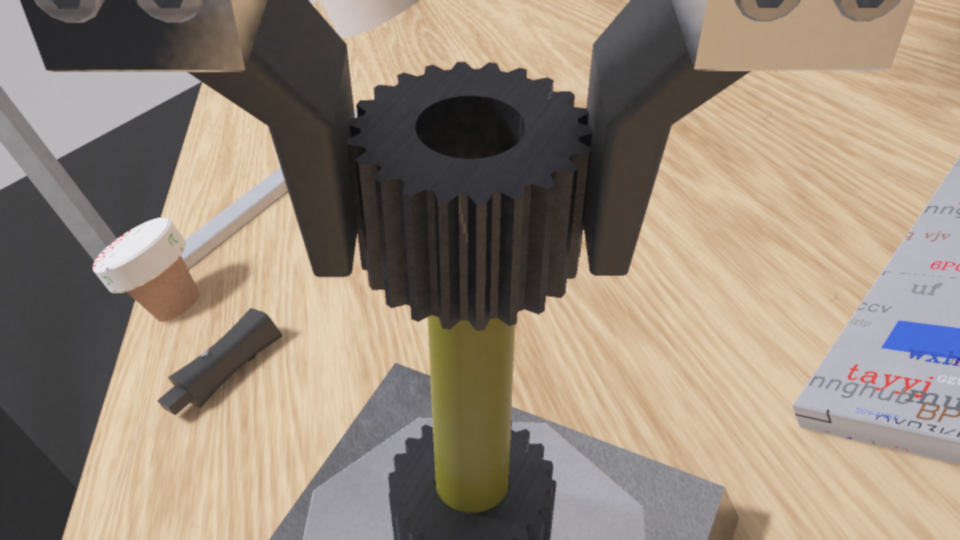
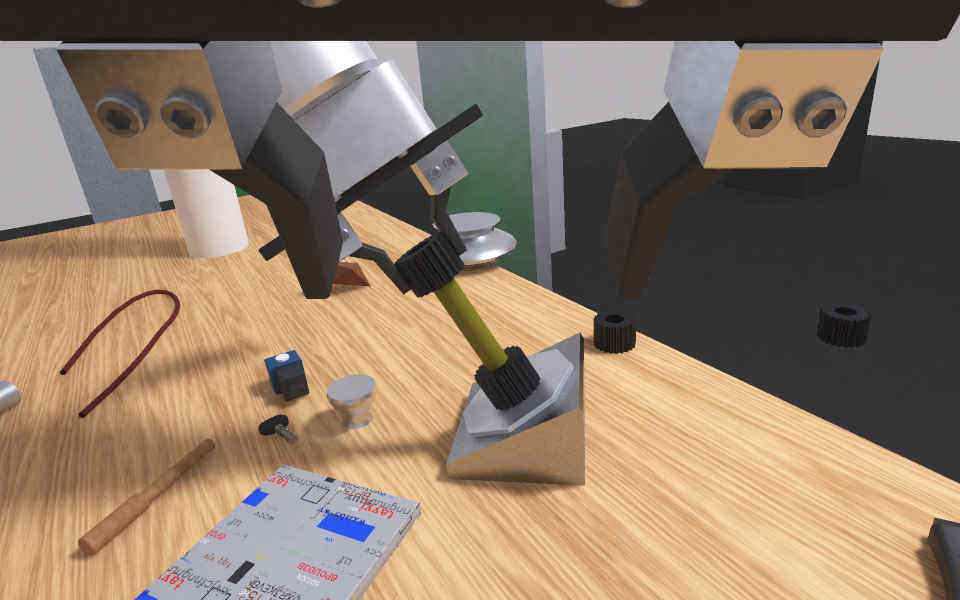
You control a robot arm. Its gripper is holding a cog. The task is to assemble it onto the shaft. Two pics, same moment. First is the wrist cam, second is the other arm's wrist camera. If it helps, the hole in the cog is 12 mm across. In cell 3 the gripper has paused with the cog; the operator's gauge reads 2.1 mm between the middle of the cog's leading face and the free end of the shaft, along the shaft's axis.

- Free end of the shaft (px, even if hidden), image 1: (471, 262)
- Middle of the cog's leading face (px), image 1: (470, 250)
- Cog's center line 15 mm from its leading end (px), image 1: (470, 150)
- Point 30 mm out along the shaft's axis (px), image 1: (470, 47)
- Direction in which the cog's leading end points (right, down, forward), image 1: [-0.01, 0.73, 0.69]
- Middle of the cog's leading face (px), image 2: (440, 280)
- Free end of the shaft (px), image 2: (442, 284)
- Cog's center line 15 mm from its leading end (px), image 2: (422, 253)
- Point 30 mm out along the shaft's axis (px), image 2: (405, 230)
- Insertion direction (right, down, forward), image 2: [0.54, 0.80, 0.26]
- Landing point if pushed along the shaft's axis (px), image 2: (443, 284)
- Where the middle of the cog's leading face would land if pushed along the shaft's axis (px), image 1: (470, 262)

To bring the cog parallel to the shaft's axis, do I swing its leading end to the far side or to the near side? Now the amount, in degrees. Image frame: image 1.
0°
